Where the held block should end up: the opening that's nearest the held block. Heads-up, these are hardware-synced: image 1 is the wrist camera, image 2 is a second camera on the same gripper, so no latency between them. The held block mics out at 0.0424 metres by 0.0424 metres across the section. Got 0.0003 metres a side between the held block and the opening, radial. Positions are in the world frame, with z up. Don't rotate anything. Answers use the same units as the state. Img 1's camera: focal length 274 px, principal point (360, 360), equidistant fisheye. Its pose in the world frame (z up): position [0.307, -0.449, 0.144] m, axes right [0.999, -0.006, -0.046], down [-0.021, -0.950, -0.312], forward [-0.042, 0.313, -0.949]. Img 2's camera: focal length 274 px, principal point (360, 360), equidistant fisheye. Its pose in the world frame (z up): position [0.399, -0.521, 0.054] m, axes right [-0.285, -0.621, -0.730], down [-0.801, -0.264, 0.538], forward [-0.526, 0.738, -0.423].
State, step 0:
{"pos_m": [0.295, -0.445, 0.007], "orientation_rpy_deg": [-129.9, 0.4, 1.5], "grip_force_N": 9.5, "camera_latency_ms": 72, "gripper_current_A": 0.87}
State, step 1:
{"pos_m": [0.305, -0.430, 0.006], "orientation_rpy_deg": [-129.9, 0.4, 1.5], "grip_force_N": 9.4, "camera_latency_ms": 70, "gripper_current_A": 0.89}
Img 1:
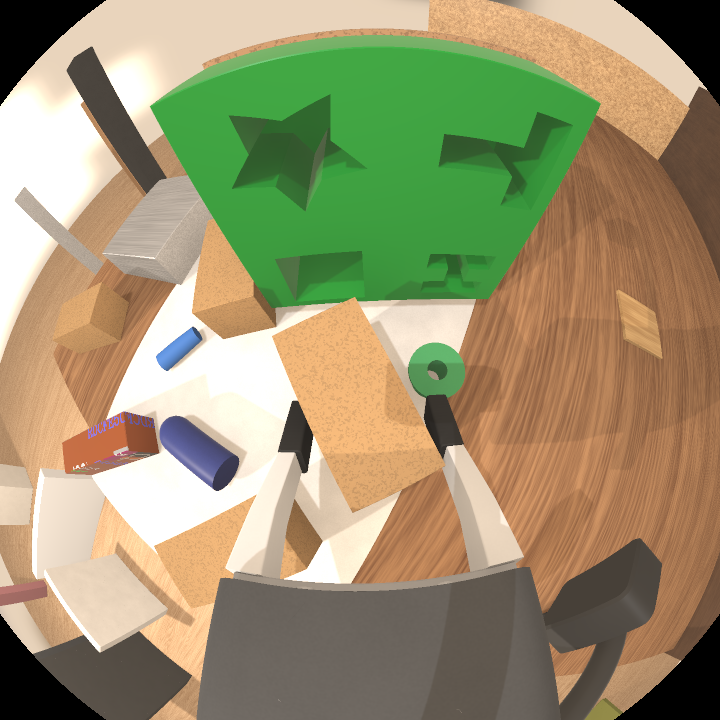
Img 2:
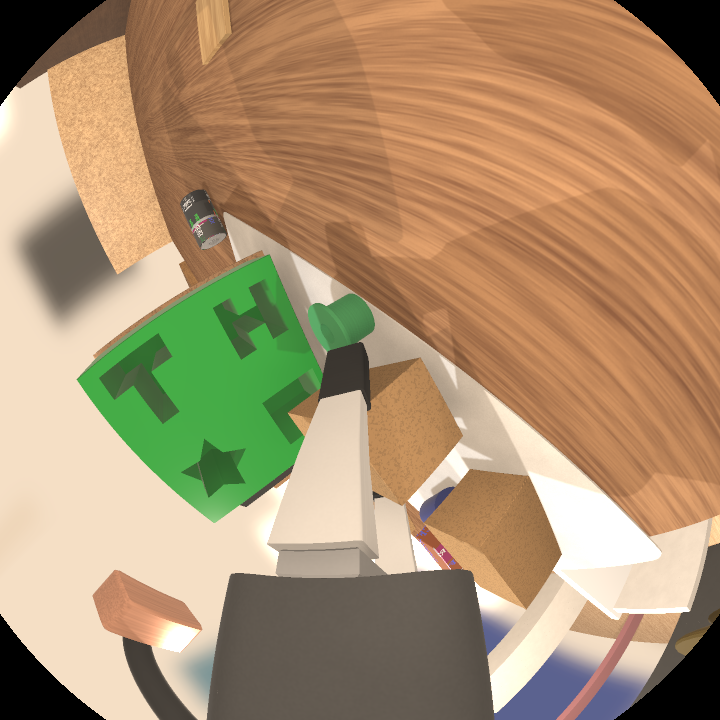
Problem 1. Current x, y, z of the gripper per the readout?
[0.305, -0.430, 0.006]
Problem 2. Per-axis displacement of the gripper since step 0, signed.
[0.010, 0.015, -0.001]
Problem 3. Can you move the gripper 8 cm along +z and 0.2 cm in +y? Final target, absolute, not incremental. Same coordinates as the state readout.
[0.305, -0.428, 0.086]
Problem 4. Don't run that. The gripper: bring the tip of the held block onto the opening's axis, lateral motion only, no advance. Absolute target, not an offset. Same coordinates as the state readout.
[0.308, -0.430, 0.014]
